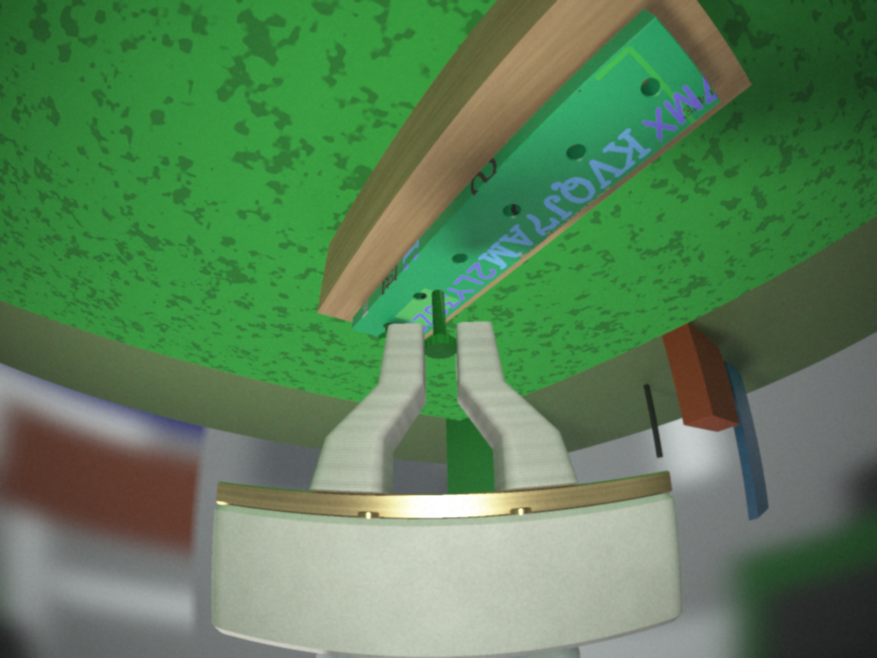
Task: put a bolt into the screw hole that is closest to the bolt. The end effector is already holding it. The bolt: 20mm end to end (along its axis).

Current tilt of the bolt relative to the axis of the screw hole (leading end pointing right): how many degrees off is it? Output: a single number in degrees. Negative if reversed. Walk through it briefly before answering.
Leading end at (437, 293)
20 mm back along its center line: (440, 349)
If it were straight, that would be at (439, 351)
The difference has a component of 1.8 px right
At about 3.55 px/mm, that's 1.8 / 3.55 = 0.5 mm
Its tail end leans asin(0.5 / 20) = 1° that way, so its leading end points left
=> -1
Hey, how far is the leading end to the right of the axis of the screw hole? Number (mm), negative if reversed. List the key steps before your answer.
Leading end at (437, 293), screw hole at (460, 259)
Gap along the axis ≈ 16.7 mm
Pushed straight in, it lands at (436, 251)
Its miss has a component of 23.2 px left
Scale that way ≈ 2.97 px/mm
Offset = 23.2 / 2.97 = 7.8 mm
=> -7.8
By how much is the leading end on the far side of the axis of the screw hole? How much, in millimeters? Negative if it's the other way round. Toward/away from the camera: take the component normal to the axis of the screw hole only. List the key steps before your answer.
Leading end at (437, 293), screw hole at (460, 259)
Gap along the axis ≈ 16.7 mm
Pushed straight in, it lands at (436, 251)
Its miss has a component of 8.5 px to the near side
Scale that way ≈ 1.87 px/mm
Offset = 8.5 / 1.87 = 4.5 mm
=> -4.5
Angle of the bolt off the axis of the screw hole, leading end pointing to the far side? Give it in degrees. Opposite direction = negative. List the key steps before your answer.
If it were straight, the bolt would be seen about 56° from end-on
It's seen about 52° from end-on
Its tail end leans 56 - 52 = 4° to the near side, so its leading end points to the far side
=> 4
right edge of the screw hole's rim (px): (468, 258)
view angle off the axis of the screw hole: 51 deg
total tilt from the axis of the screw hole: 4 deg
